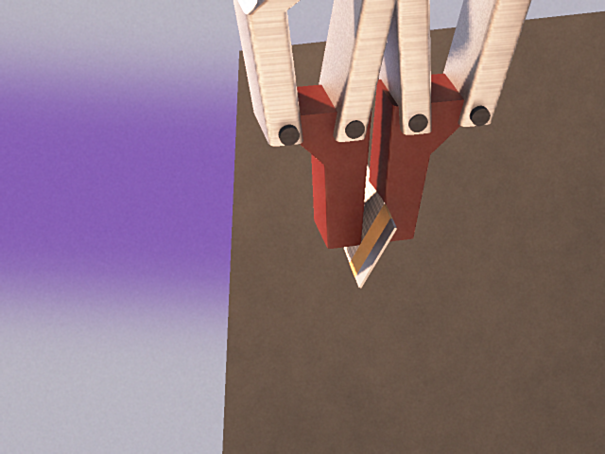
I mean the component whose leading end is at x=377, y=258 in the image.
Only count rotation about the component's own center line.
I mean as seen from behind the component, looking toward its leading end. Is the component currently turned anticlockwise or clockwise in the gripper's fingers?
anticlockwise
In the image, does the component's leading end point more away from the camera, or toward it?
toward
